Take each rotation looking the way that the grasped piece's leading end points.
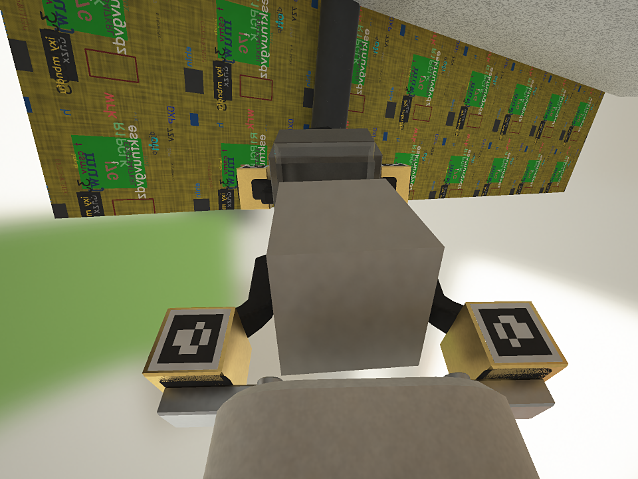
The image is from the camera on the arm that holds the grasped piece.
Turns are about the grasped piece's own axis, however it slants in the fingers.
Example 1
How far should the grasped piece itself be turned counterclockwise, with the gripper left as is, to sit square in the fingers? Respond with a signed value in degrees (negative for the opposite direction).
0
